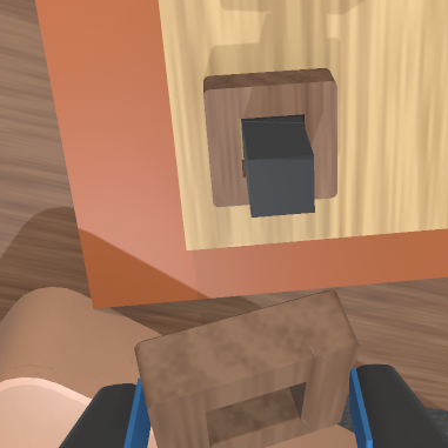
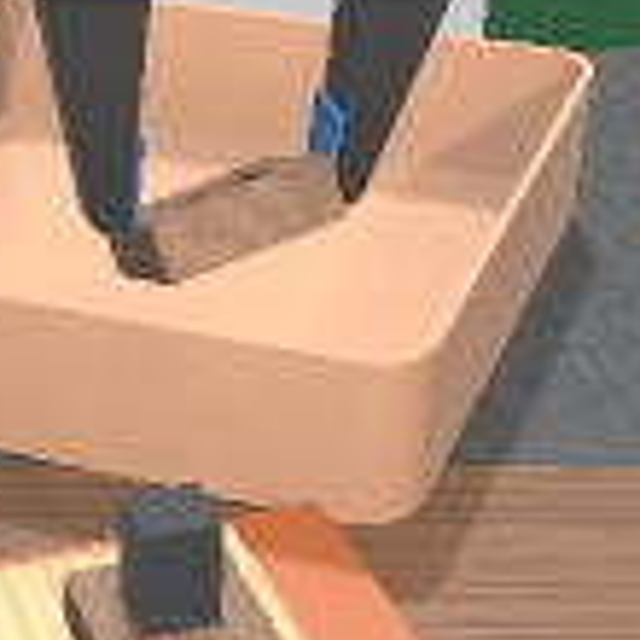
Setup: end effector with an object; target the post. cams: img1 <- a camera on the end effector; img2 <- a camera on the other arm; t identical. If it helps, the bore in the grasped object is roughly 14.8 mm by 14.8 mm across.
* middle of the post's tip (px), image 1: (282, 187)
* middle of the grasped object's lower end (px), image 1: (238, 359)
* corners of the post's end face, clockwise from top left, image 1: (247, 160), (313, 155), (314, 212), (251, 217)
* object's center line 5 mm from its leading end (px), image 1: (248, 389)
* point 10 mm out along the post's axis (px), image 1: (287, 211)
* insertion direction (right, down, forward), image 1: [-0.09, -0.44, 0.89]
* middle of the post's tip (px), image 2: (171, 509)
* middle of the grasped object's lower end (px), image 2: (230, 247)
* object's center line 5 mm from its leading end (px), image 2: (220, 216)
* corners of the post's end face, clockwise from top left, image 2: (120, 495), (196, 481), (224, 524), (145, 539)
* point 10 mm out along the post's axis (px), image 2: (172, 458)
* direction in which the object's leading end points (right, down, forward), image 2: [0.34, 0.90, 0.26]
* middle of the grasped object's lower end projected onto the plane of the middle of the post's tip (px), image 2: (222, 475)
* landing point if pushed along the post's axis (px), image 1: (229, 220)
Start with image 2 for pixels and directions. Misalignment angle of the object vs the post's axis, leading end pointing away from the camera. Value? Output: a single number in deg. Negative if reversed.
-18
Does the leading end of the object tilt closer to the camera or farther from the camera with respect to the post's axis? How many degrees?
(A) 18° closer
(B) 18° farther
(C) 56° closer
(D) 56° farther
A
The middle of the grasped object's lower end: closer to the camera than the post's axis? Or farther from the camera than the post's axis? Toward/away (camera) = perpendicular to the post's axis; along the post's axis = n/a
farther
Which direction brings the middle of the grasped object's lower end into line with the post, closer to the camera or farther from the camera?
closer
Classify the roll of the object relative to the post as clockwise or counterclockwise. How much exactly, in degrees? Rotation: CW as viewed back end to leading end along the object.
1° counterclockwise
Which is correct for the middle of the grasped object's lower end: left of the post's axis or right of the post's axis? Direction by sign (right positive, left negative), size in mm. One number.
8.2
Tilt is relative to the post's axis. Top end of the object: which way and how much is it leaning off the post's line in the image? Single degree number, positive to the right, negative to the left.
-20°
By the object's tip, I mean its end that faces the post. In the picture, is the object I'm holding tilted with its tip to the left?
No
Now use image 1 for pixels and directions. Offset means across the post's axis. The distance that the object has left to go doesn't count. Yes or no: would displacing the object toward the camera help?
Yes
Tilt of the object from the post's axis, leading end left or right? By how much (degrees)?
11° left
